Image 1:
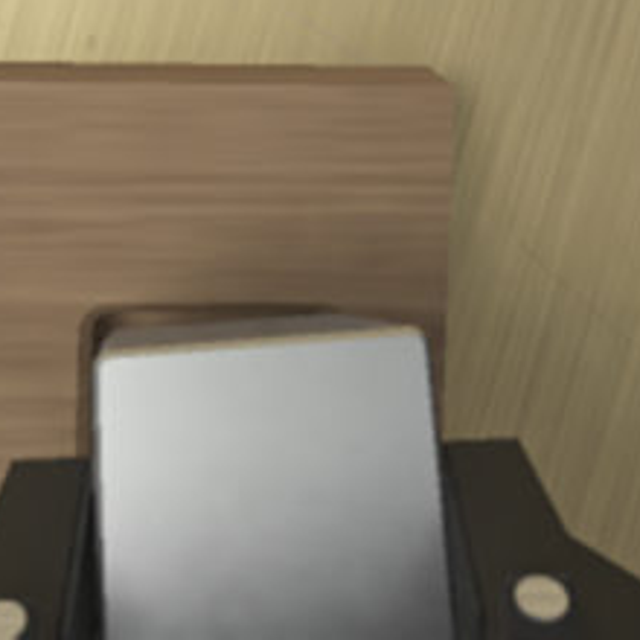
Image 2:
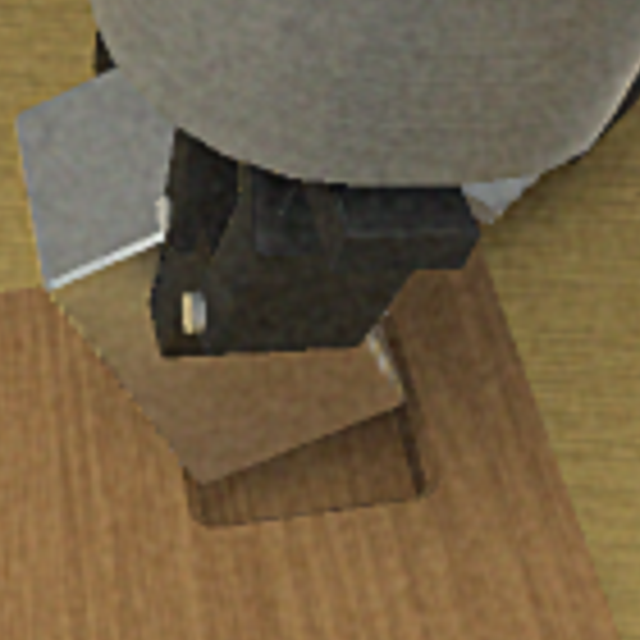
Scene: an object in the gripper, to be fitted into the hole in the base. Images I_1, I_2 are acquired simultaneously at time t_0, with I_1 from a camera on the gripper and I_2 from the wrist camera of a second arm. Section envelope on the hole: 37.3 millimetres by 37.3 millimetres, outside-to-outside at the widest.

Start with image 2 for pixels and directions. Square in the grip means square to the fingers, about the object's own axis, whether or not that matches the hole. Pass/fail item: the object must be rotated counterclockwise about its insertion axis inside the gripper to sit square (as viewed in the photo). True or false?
False
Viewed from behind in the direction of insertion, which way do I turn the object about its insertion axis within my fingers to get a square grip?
Clockwise
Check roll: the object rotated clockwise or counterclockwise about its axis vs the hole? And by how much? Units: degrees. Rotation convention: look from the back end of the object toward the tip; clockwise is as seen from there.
counterclockwise, 4°
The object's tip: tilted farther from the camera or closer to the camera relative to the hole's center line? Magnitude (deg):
farther, 3°
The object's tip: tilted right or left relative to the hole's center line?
right
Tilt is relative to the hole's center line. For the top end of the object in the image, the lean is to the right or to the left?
left
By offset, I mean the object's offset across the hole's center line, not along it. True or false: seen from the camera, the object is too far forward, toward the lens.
False
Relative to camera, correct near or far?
Near
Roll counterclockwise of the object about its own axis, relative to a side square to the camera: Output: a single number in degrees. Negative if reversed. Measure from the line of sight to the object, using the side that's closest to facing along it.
-12
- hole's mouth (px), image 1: (211, 435)
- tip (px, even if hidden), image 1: (234, 452)
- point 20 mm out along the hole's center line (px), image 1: (217, 504)
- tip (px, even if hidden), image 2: (276, 361)
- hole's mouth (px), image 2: (296, 411)
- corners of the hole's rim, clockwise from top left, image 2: (173, 342), (381, 312), (431, 487), (202, 520)
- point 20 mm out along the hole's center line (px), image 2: (295, 337)
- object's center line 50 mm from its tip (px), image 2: (155, 168)
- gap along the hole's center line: 0.0110 m
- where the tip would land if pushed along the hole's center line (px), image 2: (277, 400)
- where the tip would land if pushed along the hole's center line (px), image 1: (229, 417)
